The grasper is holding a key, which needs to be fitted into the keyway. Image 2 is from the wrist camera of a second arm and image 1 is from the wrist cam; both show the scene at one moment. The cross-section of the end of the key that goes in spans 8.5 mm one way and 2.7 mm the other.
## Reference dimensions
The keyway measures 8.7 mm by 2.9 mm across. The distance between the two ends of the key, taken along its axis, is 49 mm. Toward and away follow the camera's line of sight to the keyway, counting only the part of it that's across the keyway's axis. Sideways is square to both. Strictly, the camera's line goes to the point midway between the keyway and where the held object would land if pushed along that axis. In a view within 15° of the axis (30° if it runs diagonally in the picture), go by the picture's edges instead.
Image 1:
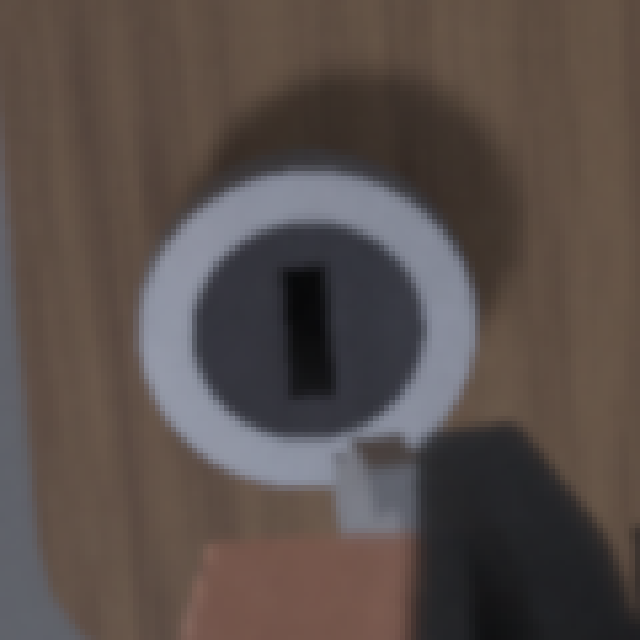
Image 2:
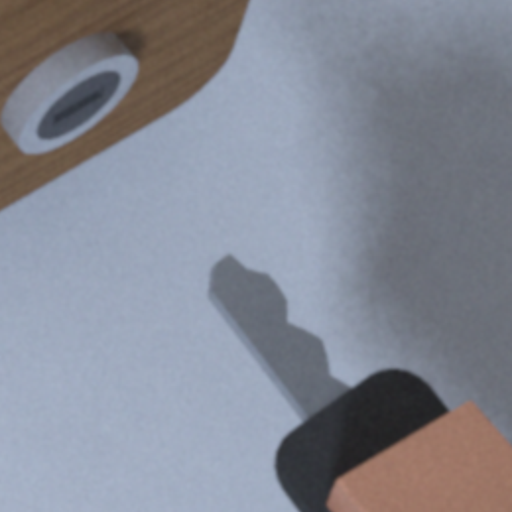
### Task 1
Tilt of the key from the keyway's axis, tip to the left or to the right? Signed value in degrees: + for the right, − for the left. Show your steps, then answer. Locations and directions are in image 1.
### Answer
Tip at (359, 473)
10 mm back along its center line: (399, 538)
If it were straight, that would be at (368, 551)
The difference has a component of 31.8 px to the right
At about 20.23 px/mm, that's 31.8 / 20.23 = 1.6 mm
Its rear end leans asin(1.6 / 10) = 9° that way, so its tip points to the left
So: -9

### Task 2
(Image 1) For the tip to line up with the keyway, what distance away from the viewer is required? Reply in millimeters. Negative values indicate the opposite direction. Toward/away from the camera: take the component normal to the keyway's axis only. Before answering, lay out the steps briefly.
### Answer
Image 1: tip at (359, 473), keyway at (308, 331)
Image 2: tip at (220, 260), keyway at (78, 105)
Let g be the gap along the axis, d the offset away from image 1's camera, and s the offset to the right in image 1
s ≈ 1.9 mm
In image 1 it looks 7.6 mm out along the axis: 0.35 g + 0.94 d - 0.01 s = 7.6
In image 2 it looks 28.9 mm out along the axis: 0.94 g - 0.12 d + 0.33 s = 28.9
Solving: g = 29.7 mm, d = -3.0 mm
So: 3.0

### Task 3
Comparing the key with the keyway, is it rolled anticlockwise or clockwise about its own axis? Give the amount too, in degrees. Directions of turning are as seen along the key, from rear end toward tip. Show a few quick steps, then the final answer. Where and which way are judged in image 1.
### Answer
Across its tip, its midline runs from (333, 476) to (384, 469)
Matched to the keyway, that would run from (333, 476) to (384, 469)
So it's rolled about 0°
So: 0°

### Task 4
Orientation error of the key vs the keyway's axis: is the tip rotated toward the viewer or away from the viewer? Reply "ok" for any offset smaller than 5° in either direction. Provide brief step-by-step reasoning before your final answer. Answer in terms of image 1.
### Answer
Tip at (359, 473)
10 mm back along its center line: (399, 538)
If it were straight, that would be at (368, 551)
The difference has a component of 8.1 px toward the viewer
At about 18.61 px/mm, that's 8.1 / 18.61 = 0.4 mm
Its rear end leans asin(0.4 / 10) = 2° that way, so its tip points away from the viewer
So: ok
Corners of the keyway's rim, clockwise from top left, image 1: (279, 266), (328, 263), (337, 395), (289, 399)
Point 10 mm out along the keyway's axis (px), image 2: (119, 157)
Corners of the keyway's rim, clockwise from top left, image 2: (54, 114), (104, 86), (102, 96), (52, 125)
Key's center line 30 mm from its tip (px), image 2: (356, 438)
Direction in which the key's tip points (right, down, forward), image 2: [-0.57, -0.80, 0.21]
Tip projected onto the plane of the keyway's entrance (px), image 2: (94, 102)
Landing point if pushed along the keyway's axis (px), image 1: (335, 283)
